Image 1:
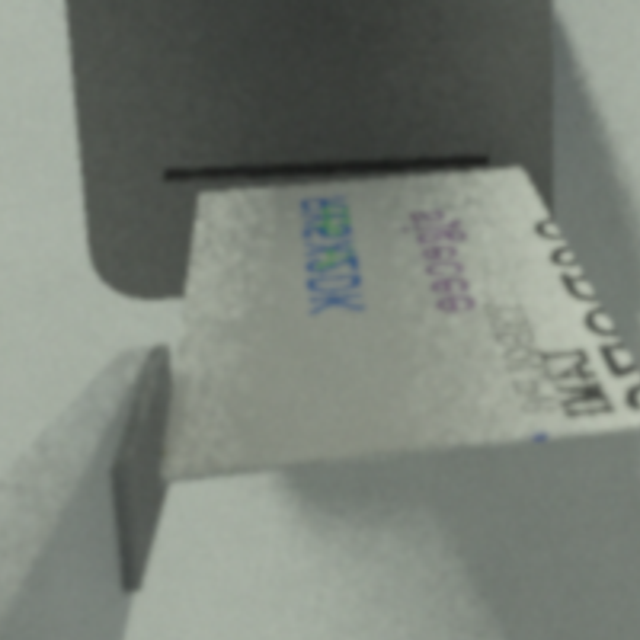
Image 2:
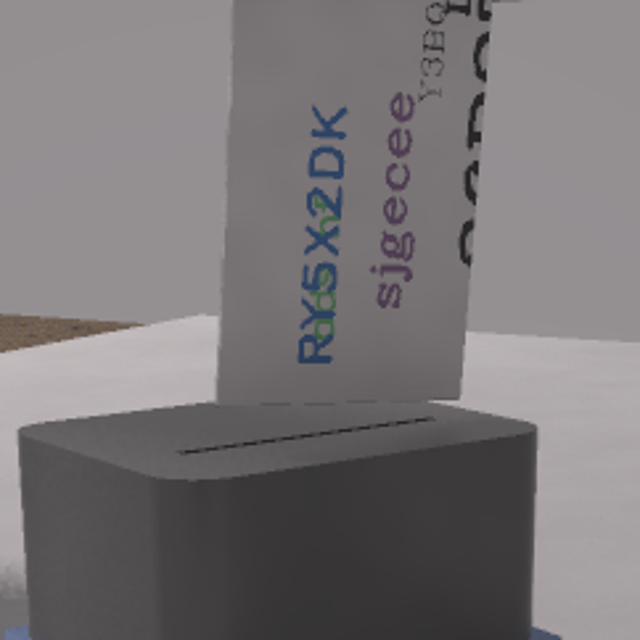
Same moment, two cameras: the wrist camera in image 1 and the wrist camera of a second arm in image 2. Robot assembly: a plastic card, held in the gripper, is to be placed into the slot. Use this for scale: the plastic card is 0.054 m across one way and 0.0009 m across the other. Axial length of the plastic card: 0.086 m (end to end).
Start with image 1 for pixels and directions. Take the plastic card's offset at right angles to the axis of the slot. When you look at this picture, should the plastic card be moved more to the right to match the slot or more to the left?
left
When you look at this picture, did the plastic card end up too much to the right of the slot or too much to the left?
right
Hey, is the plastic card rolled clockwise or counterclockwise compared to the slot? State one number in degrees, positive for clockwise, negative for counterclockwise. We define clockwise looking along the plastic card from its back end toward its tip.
-0.4
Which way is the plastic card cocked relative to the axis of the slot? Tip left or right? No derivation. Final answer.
left
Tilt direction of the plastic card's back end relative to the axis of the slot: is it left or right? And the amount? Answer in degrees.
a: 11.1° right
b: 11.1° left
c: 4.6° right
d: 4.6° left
c
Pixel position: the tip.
(363, 182)
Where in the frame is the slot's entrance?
(328, 168)
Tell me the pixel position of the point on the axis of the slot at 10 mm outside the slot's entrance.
(326, 188)
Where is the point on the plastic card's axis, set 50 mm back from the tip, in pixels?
(390, 308)
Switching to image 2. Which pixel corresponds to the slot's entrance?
(312, 435)
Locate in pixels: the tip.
(342, 403)
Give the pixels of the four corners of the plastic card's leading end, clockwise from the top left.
(221, 406), (451, 399), (454, 400), (224, 407)
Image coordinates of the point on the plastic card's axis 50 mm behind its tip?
(361, 113)
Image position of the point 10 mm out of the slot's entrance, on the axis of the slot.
(311, 379)
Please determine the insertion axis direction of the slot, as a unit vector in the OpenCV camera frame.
[0.02, 0.95, 0.32]
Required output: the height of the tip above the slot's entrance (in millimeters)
5.3 mm
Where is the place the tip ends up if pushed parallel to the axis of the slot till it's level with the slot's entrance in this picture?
(343, 432)
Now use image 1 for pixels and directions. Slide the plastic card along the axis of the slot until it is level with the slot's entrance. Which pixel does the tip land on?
(364, 172)
